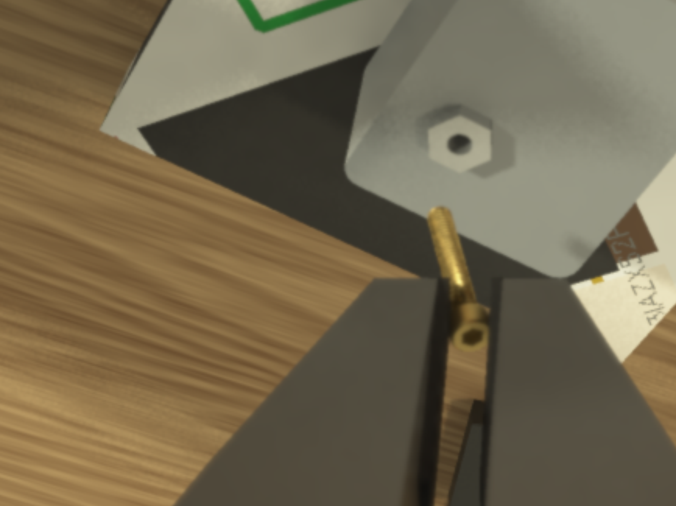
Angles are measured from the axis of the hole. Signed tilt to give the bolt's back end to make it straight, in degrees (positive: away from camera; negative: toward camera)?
+2°

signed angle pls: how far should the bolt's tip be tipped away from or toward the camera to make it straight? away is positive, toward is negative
-2°

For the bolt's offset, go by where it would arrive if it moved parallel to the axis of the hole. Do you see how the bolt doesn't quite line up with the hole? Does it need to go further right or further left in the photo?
It needs to go further right.

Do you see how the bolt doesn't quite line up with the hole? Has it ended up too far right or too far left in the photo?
It's ended up too far left.

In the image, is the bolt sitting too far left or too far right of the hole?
Left

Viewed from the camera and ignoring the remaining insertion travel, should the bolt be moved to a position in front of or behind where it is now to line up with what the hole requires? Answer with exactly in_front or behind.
in_front

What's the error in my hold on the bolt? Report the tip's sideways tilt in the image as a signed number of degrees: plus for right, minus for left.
-14°
